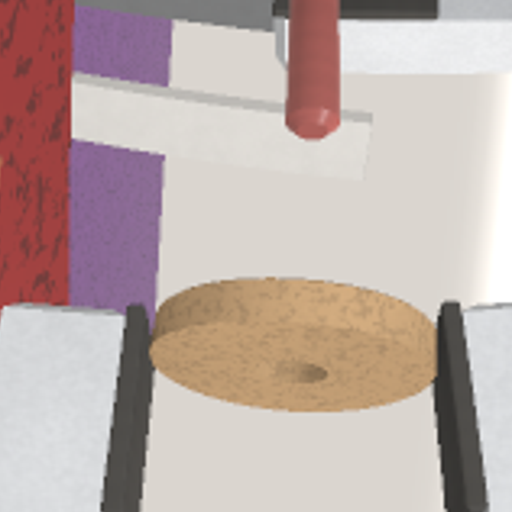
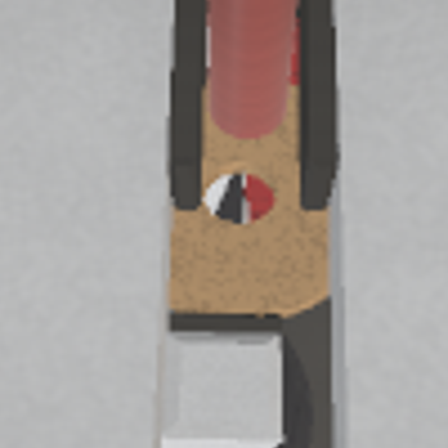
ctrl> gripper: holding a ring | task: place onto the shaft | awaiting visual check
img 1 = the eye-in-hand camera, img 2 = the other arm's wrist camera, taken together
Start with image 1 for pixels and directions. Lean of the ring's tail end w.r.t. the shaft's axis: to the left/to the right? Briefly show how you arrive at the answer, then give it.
Leading end at (295, 332)
10 mm back along its center line: (286, 419)
If it were straight, that would be at (291, 419)
The difference has a component of 5.1 px to the left
At about 10.32 px/mm, that's 5.1 / 10.32 = 0.5 mm
Its tail end leans asin(0.5 / 10) = 3° that way, so its leading end points to the right
So: Left
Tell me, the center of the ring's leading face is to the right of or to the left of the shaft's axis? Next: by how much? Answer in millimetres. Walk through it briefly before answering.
Leading end at (295, 332), shaft at (312, 131)
Gap along the axis ≈ 26.6 mm
Pushed straight on, it lands at (302, 130)
Its miss has a component of 9.8 px to the left
Scale that way ≈ 8.41 px/mm
Offset = 9.8 / 8.41 = 1.2 mm
So: Left, 1.2 mm
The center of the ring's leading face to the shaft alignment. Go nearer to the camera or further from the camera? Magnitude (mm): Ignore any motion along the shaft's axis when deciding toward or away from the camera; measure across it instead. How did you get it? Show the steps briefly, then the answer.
Image 1: leading end at (295, 332), shaft at (312, 131)
Image 2: leading end at (240, 192), shaft at (247, 112)
Let g be the gap along the axis, d the offset away from image 1's camera, and s the offset to the right in image 1
s ≈ -1.2 mm
In image 1 it looks 21.9 mm out along the axis: 0.83 g + 0.56 d = 21.9
In image 2 it looks -0.4 mm across the axis (right is positive): 1.0 d + 0.04 s = -0.4
Solving: g = 26.6 mm, d = -0.4 mm
So: Further, 0.4 mm
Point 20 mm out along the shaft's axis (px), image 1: (308, 279)
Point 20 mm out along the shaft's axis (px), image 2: (244, 182)
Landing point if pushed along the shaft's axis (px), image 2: (243, 100)
